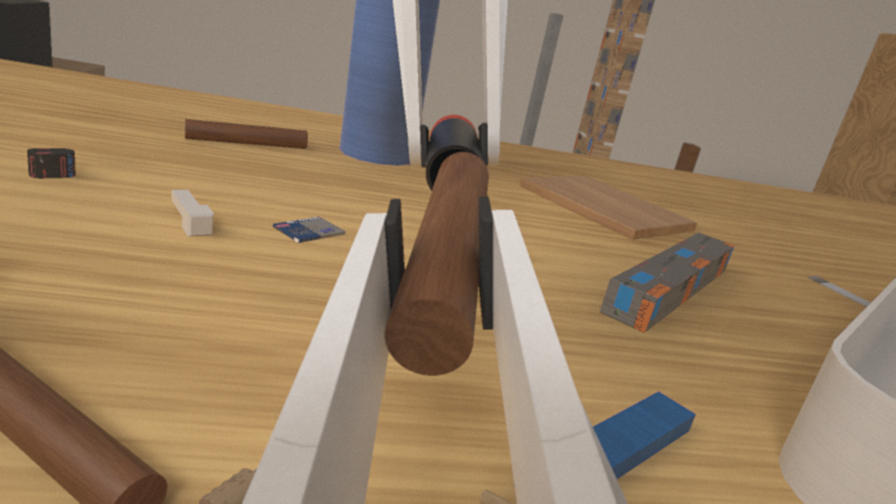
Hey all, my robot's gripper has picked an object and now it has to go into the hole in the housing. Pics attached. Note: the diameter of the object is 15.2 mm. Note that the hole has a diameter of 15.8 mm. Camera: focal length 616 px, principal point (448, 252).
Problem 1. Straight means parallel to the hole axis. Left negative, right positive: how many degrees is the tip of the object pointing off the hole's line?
5.2°
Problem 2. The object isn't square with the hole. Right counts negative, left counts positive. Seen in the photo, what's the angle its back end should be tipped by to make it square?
-5.2°
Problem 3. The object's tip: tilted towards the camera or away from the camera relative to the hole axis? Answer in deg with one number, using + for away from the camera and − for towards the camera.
-1.4
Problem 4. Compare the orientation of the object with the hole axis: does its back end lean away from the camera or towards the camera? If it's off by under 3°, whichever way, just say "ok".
ok
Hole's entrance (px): (455, 174)
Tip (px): (463, 176)
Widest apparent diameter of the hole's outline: 51 px
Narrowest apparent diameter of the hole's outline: 50 px
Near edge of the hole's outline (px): (453, 149)
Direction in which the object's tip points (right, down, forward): [0.09, -0.41, 0.91]
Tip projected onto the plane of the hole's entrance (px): (463, 173)
